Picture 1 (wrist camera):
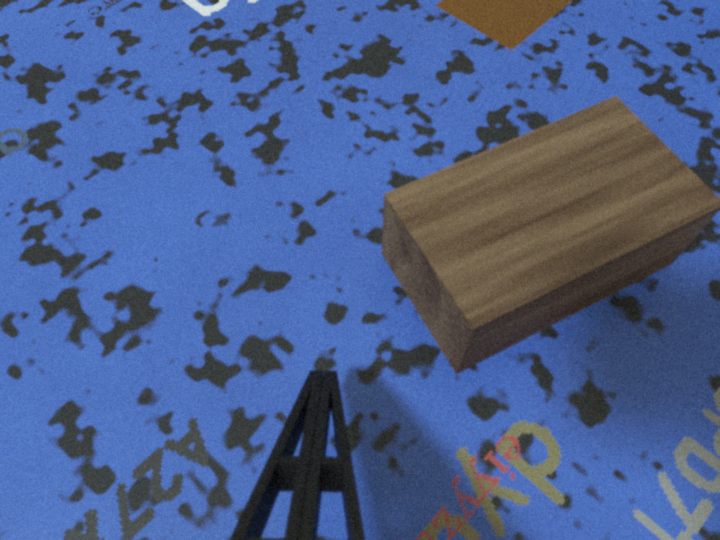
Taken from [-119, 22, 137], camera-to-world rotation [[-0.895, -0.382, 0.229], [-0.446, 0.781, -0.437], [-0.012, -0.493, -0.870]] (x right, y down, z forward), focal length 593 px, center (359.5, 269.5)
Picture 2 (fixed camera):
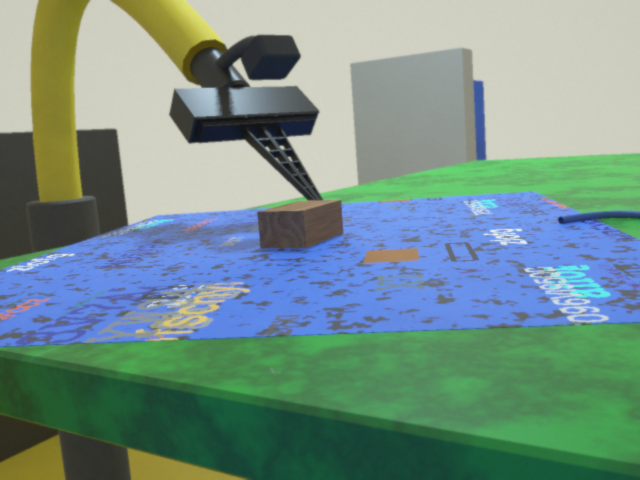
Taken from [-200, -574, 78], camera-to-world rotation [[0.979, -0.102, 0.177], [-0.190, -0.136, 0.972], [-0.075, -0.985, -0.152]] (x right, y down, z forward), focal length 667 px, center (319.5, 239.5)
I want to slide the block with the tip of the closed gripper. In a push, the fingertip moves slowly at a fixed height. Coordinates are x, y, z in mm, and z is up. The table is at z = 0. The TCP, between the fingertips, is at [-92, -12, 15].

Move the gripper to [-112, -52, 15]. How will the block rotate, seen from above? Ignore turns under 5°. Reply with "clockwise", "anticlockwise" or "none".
none

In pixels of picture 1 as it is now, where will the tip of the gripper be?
[478, 270]

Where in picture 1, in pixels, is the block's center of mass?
[538, 231]

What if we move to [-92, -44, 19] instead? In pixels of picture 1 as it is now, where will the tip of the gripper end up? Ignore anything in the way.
[388, 255]
